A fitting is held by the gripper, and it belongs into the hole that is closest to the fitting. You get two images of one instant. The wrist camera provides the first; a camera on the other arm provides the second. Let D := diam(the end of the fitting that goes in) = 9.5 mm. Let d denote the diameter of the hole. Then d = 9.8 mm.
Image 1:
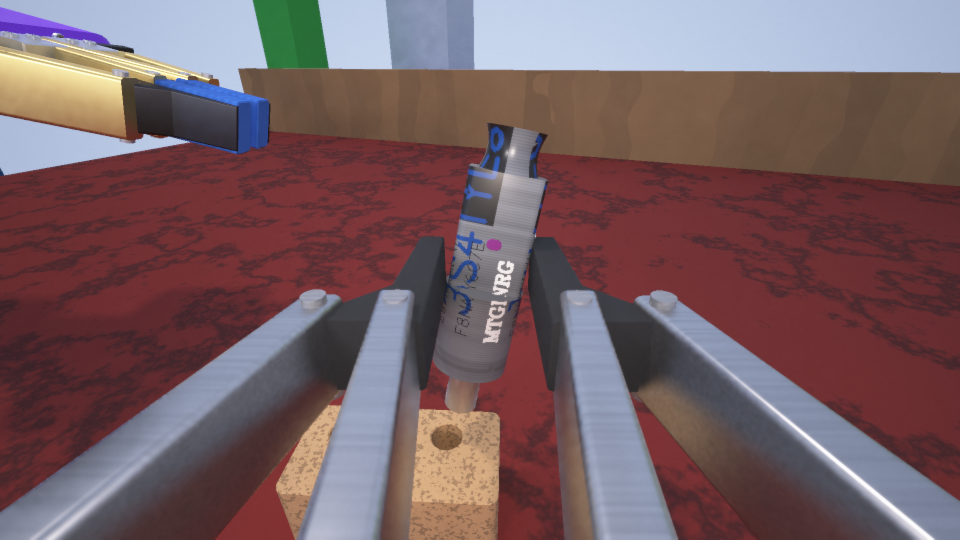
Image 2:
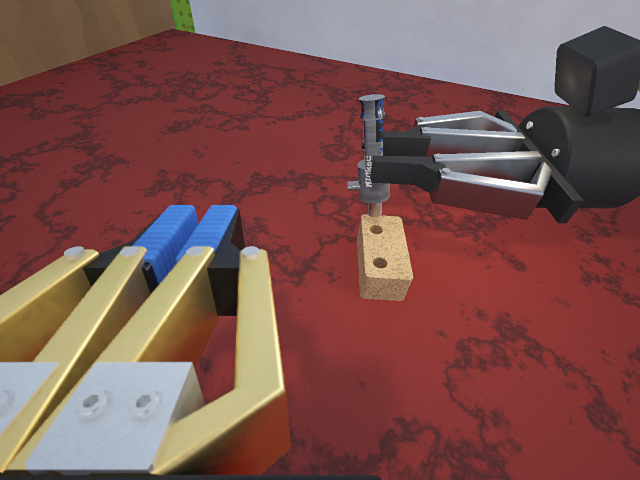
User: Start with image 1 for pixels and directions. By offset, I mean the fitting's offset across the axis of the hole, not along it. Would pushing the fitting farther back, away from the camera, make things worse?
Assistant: Yes

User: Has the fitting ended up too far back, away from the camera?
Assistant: Yes

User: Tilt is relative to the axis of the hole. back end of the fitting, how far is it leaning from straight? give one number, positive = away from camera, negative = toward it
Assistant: +9°

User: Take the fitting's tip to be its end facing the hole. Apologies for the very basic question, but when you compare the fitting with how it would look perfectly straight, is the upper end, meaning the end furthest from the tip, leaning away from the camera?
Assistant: Yes

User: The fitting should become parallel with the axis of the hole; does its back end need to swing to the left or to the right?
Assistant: Left

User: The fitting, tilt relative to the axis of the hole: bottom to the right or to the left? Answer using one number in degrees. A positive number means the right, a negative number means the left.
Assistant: -12
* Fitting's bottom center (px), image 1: (459, 403)
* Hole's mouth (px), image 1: (447, 435)
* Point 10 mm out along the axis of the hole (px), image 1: (445, 412)
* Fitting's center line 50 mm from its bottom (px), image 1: (492, 248)
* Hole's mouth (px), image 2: (376, 229)
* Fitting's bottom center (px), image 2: (374, 214)
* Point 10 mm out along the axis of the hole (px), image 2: (378, 219)
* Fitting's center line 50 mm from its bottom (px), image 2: (373, 147)
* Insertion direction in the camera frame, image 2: [-0.05, 0.69, 0.72]
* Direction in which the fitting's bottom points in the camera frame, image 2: [0.12, 0.81, 0.57]
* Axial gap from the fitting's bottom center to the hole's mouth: 11 mm
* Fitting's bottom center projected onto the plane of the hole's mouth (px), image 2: (372, 225)
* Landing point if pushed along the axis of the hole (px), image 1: (460, 429)
